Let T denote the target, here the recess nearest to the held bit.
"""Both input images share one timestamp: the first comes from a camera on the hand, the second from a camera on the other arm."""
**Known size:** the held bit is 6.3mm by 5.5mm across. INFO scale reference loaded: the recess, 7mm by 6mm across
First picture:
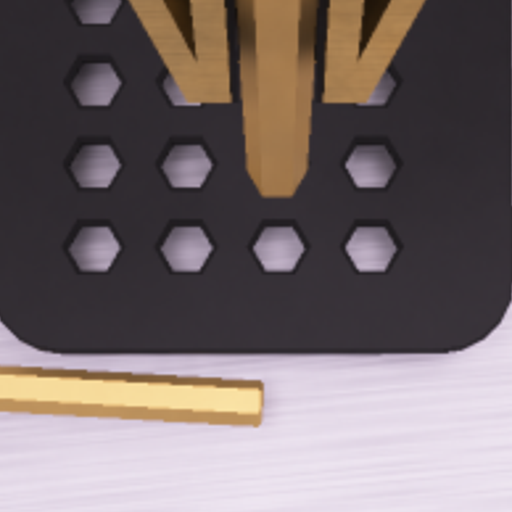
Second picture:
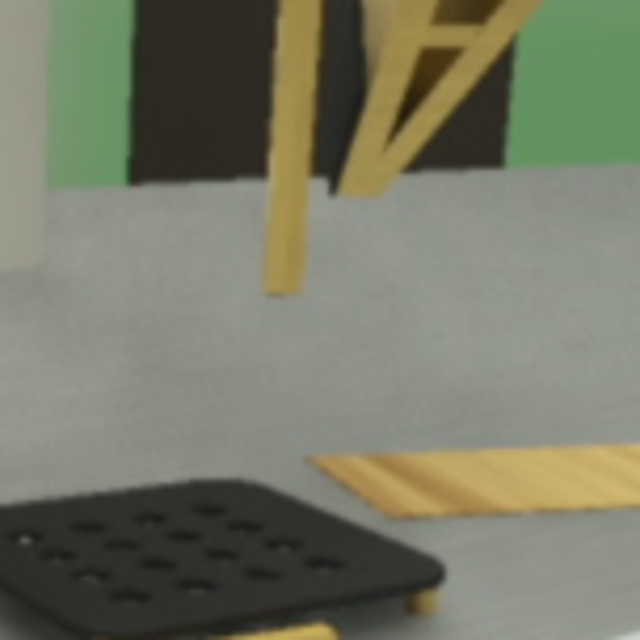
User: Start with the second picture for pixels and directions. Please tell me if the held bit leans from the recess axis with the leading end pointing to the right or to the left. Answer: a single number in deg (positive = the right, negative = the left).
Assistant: 0
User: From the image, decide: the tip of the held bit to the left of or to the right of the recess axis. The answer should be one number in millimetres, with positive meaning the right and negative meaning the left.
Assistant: 0.2
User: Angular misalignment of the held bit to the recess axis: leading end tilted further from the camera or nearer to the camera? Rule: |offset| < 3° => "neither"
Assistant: neither
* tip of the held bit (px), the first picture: (277, 171)
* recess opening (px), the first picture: (278, 246)
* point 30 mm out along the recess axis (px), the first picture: (277, 197)
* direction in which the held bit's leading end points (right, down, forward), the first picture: [0.00, 0.07, 1.00]
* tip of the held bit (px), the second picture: (280, 292)
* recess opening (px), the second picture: (262, 572)
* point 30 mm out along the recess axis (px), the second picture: (273, 384)
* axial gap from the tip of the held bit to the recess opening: 43.9 mm
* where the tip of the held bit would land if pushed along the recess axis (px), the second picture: (263, 572)
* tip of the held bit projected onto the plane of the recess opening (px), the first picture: (279, 248)
